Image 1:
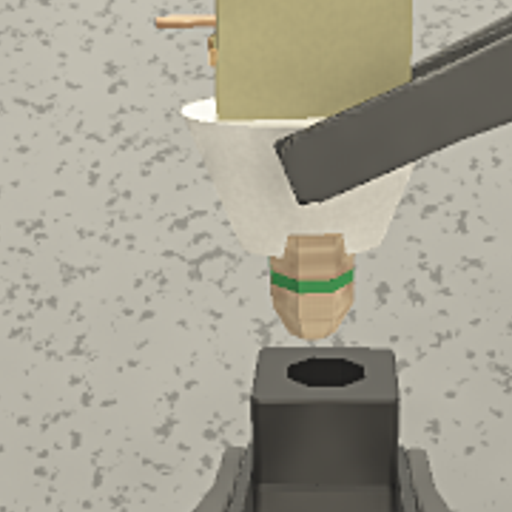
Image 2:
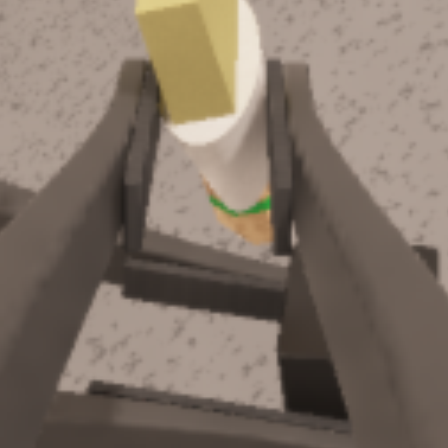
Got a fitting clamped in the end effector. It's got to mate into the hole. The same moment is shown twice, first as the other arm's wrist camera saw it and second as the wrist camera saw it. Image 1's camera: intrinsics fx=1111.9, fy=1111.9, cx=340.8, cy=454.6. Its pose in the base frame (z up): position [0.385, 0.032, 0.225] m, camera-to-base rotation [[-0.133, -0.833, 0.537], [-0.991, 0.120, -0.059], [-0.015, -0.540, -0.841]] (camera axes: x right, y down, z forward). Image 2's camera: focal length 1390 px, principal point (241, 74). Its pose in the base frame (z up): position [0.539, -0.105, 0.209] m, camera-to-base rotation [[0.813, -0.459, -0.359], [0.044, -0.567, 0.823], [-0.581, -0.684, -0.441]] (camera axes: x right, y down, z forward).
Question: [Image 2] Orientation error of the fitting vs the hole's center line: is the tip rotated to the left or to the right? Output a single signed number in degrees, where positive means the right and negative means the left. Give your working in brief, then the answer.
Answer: Tip at (264, 226)
30 mm back along its center line: (200, 38)
If it were straight, that would be at (241, 35)
The difference has a component of 41.9 px to the left
At about 9.11 px/mm, that's 41.9 / 9.11 = 4.6 mm
Its tail end leans asin(4.6 / 30) = 9° that way, so its tip points to the right
=> +9

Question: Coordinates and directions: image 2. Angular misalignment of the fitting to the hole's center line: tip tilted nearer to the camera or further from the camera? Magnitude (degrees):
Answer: 1 degree nearer

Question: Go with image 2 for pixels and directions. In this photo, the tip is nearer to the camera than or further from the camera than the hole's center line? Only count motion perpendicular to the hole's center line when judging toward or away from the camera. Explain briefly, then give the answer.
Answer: Image 2: tip at (264, 226), hole at (359, 298)
Image 1: tip at (311, 327), hole at (326, 372)
Let g be the gap along the axis, d the offset away from image 2's camera, and s the offset to the right in image 2
s ≈ -11.0 mm
In image 2 it looks 9.2 mm out along the axis: 0.66 g + 0.75 d + 0.04 s = 9.2
In image 1 it looks 5.3 mm out along the axis: 0.92 g - 0.06 d + 0.38 s = 5.3
Solving: g = 10.5 mm, d = 3.6 mm
=> further
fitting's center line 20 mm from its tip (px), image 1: (311, 169)
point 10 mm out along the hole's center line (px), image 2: (356, 243)
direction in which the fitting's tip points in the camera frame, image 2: [0.25, 0.76, 0.61]
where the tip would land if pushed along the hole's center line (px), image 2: (271, 283)
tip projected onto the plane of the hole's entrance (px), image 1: (311, 406)

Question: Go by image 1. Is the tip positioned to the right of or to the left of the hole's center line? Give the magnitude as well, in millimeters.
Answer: 1.9 mm left

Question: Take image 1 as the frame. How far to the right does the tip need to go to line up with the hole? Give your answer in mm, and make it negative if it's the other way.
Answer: +1.9
